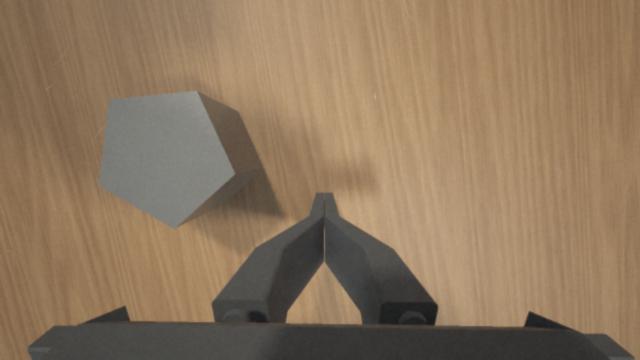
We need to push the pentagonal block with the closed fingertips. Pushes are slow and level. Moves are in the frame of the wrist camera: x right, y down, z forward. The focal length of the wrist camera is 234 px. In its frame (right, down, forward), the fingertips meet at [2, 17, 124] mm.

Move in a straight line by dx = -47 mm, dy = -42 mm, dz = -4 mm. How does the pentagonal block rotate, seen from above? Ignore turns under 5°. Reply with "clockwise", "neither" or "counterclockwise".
counterclockwise

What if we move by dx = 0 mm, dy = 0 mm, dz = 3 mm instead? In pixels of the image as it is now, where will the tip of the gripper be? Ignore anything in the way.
[324, 211]
